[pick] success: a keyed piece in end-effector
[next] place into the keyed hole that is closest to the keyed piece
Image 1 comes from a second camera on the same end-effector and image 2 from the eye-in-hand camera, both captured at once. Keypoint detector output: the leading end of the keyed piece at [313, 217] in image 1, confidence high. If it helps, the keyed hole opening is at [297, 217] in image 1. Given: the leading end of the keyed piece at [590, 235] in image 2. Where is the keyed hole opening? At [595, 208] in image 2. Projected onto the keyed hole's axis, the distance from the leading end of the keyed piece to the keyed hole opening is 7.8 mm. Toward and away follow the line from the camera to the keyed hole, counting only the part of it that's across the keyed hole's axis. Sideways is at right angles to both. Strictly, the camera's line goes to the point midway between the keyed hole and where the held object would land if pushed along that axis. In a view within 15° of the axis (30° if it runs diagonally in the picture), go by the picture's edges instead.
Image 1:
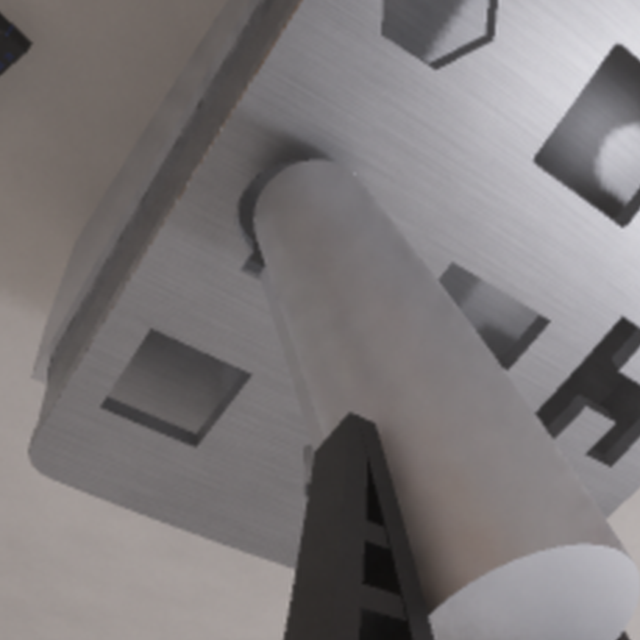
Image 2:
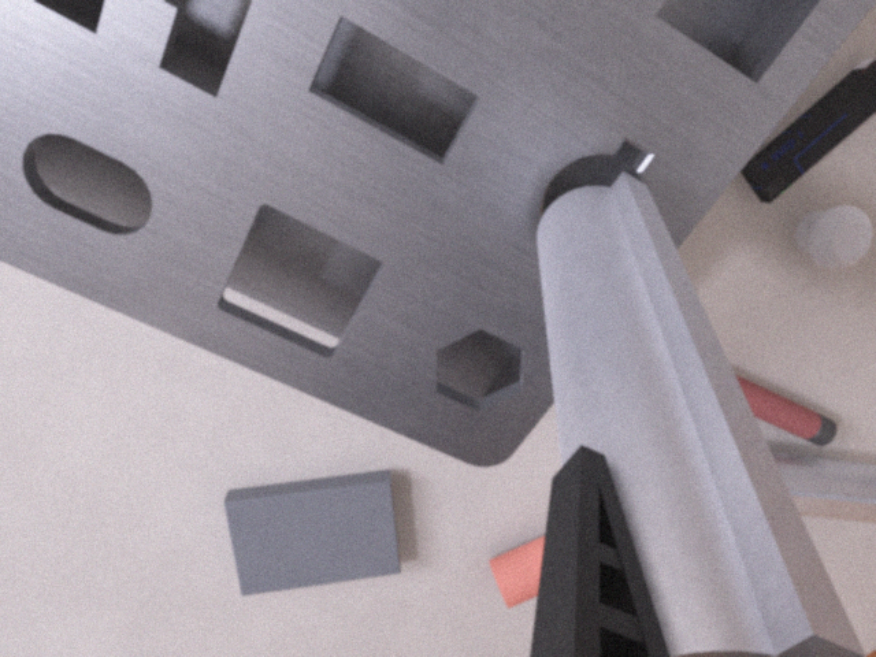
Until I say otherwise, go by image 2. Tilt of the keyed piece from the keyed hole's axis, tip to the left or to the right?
Right
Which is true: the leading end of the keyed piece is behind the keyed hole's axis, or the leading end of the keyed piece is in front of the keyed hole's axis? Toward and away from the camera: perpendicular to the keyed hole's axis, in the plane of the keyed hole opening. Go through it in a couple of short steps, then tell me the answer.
Image 2: tip at [590, 235], keyed hole at [595, 208]
Image 1: tip at [313, 217], keyed hole at [297, 217]
Let g be the gap along the axis, d the offset away from image 2's camera, and s the offset to the right in image 2
s ≈ -3.9 mm
In image 2 it looks 4.8 mm out along the axis: 0.4 g + 0.92 d + 0.03 s = 4.8
In image 1 it looks 1.0 mm out along the axis: 0.46 g - 0.86 d + 0.22 s = 1.0
Solving: g = 7.7 mm, d = 2.0 mm
So: Behind
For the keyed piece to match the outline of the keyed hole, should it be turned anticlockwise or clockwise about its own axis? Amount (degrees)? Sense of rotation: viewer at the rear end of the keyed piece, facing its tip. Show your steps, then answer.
Across its tip, its midline runs from [555, 280] to [629, 185]
Matched to the keyed hole, that would run from [555, 280] to [629, 185]
So it's rolled about 0°
So: 0 deg
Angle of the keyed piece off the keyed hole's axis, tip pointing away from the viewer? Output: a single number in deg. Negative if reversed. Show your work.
Tip at [590, 235]
50 mm back along its center line: [624, 370]
If it were straight, that would be at [646, 349]
The difference has a component of 10.5 px away from the viewer
At about 4.85 px/mm, that's 10.5 / 4.85 = 2.2 mm
Its rear end leans asin(2.2 / 50) = 3° that way, so its tip points toward the viewer
So: -3
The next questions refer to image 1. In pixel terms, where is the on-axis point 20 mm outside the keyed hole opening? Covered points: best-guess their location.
[309, 263]
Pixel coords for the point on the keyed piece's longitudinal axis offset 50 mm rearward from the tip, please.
[379, 341]
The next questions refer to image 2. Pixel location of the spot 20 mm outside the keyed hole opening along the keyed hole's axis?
[613, 241]
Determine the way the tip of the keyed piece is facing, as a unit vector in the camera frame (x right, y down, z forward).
[0.07, -0.58, 0.81]
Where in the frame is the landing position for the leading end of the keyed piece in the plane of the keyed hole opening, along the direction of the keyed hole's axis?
[584, 223]
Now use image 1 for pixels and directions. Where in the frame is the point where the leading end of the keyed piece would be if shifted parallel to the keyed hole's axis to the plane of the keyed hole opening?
[308, 201]
